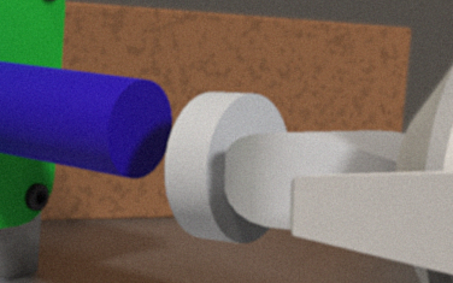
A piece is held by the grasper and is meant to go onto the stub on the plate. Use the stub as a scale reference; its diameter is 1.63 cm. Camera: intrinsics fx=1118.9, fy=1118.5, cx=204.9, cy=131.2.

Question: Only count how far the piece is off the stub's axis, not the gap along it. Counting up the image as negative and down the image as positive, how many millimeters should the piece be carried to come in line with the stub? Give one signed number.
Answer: -3.9 mm
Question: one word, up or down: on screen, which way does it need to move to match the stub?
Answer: up
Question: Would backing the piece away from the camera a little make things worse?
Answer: Yes
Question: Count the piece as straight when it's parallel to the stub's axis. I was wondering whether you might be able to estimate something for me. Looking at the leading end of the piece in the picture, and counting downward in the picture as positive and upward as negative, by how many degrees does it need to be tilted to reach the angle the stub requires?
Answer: -4°
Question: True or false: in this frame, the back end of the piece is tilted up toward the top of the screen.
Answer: True
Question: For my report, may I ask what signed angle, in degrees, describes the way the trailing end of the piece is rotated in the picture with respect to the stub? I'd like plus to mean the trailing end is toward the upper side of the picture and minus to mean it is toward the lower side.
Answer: +4°
